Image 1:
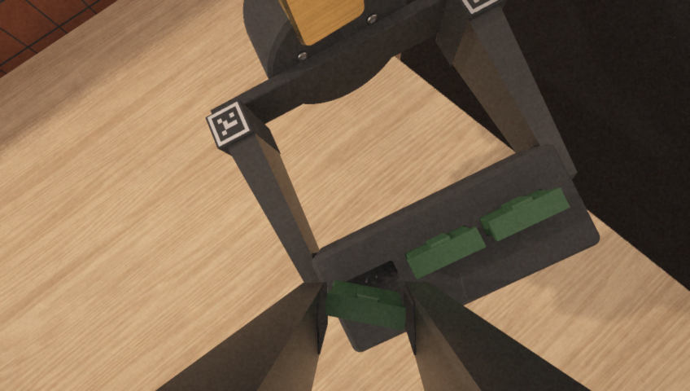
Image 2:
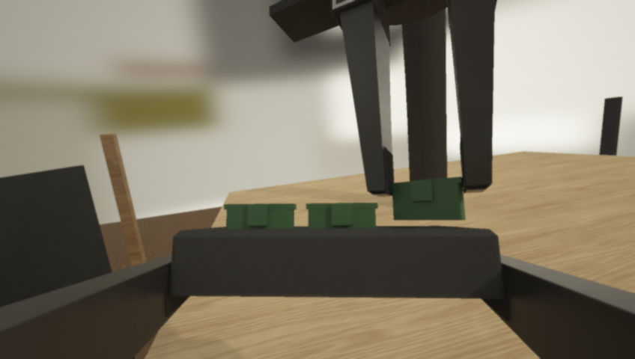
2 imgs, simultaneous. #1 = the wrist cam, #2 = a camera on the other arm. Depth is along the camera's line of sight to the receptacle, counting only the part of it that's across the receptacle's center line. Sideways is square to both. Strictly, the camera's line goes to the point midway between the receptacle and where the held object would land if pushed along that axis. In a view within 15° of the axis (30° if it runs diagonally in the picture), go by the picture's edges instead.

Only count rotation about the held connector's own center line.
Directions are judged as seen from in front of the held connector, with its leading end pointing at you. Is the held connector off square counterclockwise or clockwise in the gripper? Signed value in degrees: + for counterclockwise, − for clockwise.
+11
